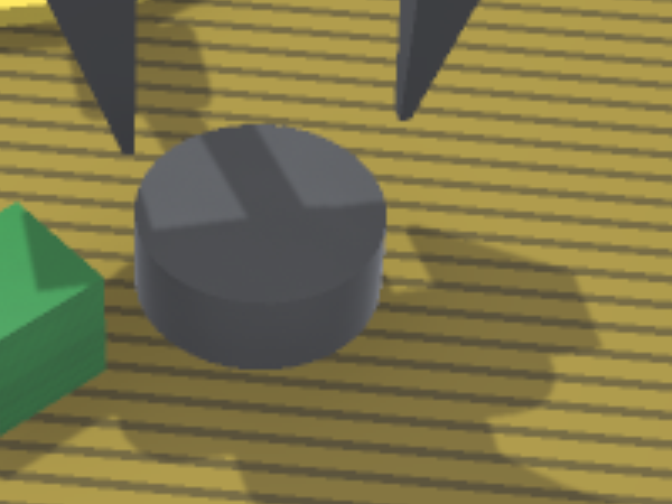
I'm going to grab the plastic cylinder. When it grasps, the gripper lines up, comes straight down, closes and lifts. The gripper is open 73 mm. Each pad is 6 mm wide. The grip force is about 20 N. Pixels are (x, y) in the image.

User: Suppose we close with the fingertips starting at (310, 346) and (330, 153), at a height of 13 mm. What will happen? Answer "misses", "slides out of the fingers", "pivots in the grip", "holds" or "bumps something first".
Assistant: holds
